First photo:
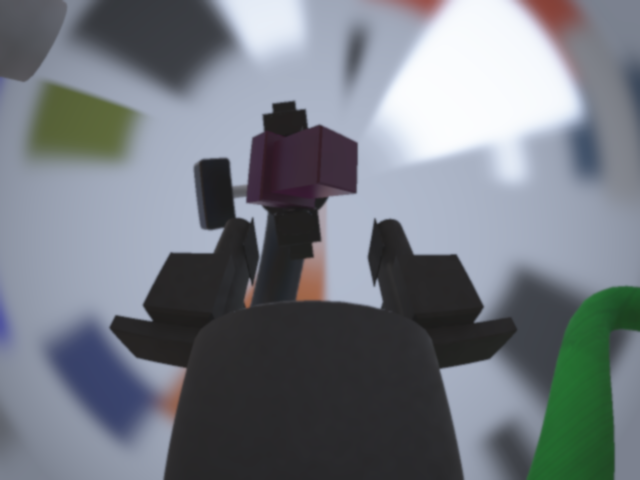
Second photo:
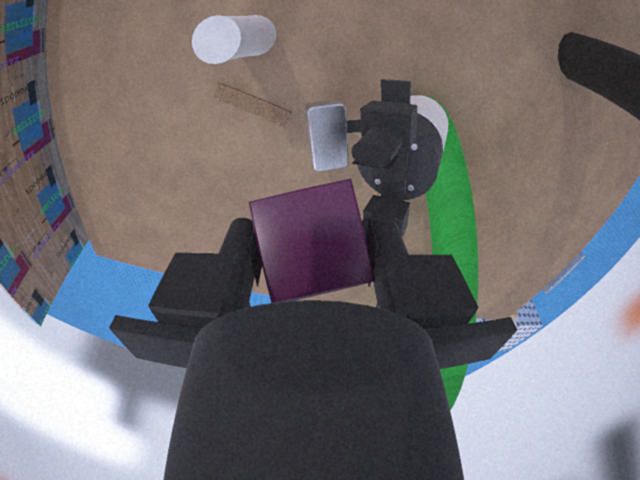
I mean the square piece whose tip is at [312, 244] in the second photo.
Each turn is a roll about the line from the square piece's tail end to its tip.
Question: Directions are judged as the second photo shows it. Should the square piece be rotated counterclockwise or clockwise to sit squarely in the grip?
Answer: Clockwise
